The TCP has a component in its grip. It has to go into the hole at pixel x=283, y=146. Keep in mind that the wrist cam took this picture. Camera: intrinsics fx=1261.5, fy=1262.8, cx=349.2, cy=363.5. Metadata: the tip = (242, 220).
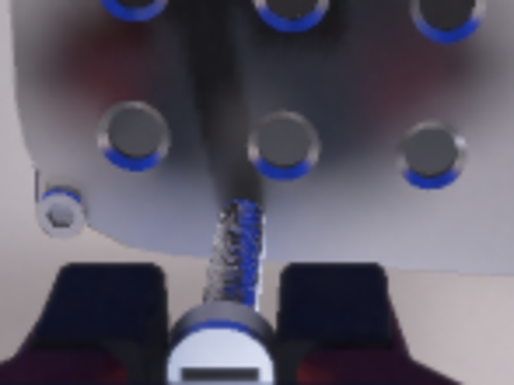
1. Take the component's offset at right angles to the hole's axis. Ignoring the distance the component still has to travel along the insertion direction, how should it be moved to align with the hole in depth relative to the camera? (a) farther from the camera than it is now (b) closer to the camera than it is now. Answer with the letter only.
b
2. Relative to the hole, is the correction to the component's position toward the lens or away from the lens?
Toward the lens
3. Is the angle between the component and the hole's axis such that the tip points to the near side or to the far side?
Near side
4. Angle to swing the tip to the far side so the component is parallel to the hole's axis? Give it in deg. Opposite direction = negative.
3
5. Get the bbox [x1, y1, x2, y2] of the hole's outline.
[256, 120, 310, 171]
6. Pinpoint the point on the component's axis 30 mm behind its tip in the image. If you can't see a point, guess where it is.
(225, 339)
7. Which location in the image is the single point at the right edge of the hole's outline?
(310, 149)
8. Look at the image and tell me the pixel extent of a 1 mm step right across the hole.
8.3
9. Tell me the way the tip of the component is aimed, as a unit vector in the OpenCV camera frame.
[-0.02, -0.50, 0.87]
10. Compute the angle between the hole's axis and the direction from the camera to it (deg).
18°
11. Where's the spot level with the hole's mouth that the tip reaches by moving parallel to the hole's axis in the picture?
(243, 215)
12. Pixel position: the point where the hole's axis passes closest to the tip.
(283, 150)
